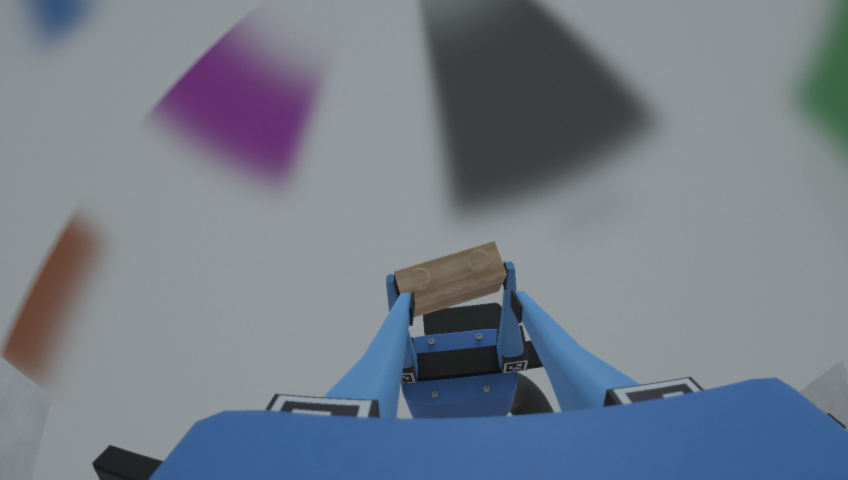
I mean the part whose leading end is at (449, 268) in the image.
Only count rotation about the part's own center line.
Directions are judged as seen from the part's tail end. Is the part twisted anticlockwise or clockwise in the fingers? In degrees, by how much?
11° clockwise
